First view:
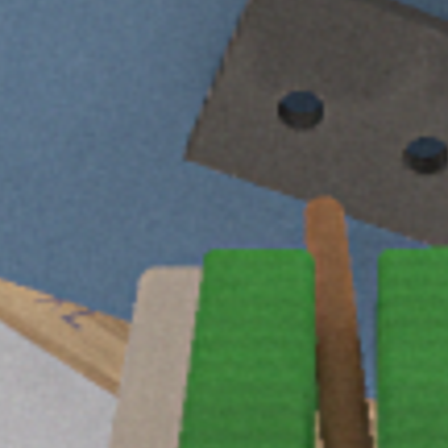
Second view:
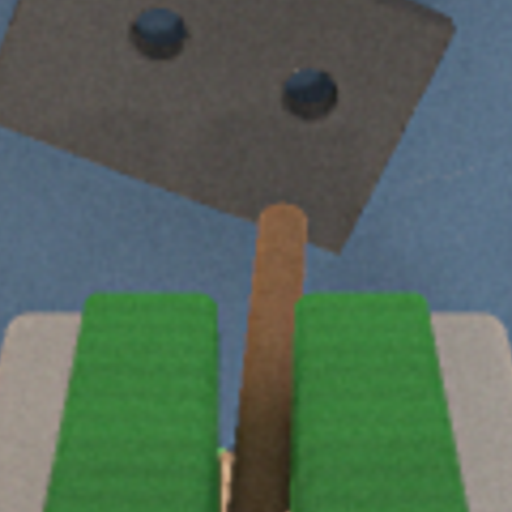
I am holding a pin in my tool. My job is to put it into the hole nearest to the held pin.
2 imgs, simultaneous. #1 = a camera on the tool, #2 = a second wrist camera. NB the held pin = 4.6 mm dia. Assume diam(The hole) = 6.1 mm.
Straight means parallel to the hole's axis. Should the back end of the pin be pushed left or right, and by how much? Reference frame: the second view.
Right, 4.2°
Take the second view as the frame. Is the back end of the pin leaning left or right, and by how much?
Left, 4.2°
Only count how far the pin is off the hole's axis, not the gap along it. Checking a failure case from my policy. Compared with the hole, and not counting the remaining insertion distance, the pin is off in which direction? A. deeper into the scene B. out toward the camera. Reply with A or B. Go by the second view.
A
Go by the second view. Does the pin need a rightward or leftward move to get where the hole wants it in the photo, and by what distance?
Rightward, 3.6 mm
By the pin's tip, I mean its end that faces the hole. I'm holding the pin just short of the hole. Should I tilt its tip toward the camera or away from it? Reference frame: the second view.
Away from the camera.
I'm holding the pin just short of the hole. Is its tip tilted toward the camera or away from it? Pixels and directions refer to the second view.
Toward the camera.
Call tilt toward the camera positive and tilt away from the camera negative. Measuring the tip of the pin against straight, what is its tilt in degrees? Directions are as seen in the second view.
+5.6°
